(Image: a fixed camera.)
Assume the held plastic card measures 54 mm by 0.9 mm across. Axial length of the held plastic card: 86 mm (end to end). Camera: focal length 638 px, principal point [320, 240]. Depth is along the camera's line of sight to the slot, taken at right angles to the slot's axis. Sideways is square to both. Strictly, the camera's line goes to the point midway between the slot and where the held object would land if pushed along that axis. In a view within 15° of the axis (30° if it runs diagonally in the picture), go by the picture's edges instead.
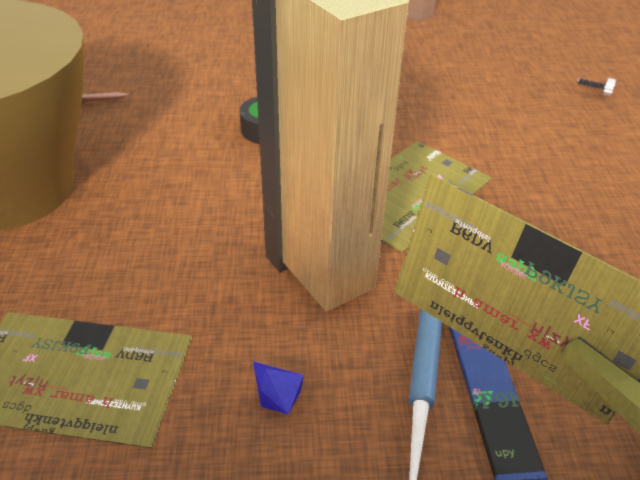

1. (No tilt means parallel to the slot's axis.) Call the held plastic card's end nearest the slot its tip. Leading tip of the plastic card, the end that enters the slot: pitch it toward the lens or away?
Away
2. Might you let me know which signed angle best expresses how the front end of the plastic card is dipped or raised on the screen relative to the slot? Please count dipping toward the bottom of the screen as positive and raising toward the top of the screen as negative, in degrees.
+12°
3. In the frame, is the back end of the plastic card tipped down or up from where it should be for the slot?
up
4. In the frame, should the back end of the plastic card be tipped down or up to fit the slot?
down
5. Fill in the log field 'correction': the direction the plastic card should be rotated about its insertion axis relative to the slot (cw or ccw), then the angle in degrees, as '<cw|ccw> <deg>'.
ccw 9
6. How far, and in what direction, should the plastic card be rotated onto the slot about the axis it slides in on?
9 degrees counterclockwise
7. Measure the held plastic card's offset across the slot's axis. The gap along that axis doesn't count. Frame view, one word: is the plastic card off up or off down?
down
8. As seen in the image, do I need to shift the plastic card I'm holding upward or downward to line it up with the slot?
upward
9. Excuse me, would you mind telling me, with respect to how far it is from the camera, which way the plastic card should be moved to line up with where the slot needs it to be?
Farther from the camera
